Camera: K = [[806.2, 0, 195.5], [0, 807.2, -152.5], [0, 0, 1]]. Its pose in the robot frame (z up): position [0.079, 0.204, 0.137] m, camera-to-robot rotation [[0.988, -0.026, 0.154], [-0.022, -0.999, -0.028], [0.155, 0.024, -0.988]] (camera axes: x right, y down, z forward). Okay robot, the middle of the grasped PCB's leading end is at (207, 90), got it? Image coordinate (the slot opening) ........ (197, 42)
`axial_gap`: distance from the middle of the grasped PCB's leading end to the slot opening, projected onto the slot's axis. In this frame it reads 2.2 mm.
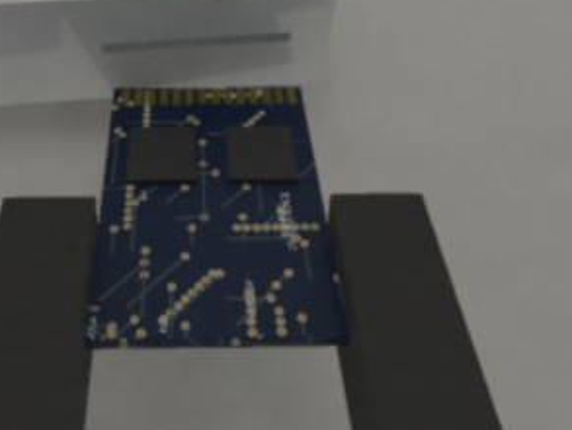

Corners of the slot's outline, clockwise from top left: (101, 44), (291, 32), (289, 41), (101, 53)
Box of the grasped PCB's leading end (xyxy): [114, 85, 300, 95]
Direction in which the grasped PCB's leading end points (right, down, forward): [-0.01, -0.40, 0.92]
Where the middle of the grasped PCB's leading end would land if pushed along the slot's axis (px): (205, 80)
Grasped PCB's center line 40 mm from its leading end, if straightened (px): (261, 349)

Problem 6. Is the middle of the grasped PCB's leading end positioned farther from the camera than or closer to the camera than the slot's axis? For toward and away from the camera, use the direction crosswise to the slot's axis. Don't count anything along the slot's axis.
Farther

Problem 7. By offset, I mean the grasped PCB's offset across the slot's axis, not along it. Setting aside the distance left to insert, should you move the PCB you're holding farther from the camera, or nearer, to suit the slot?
Nearer

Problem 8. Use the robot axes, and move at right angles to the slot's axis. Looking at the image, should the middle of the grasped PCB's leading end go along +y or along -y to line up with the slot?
+y

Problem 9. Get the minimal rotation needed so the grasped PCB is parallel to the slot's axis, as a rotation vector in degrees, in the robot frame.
[7, 7, 4]

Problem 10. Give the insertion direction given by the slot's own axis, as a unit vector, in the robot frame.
[0.00, 0.48, -0.88]

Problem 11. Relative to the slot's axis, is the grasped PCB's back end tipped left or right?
Left

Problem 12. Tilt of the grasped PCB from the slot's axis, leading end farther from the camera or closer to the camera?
Farther

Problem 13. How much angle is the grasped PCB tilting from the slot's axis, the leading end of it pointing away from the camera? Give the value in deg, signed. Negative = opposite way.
8

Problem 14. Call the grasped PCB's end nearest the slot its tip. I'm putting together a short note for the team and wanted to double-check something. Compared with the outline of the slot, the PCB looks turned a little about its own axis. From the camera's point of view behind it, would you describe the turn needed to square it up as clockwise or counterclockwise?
Clockwise

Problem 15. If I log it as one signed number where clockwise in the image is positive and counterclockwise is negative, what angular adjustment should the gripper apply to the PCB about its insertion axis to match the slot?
3°
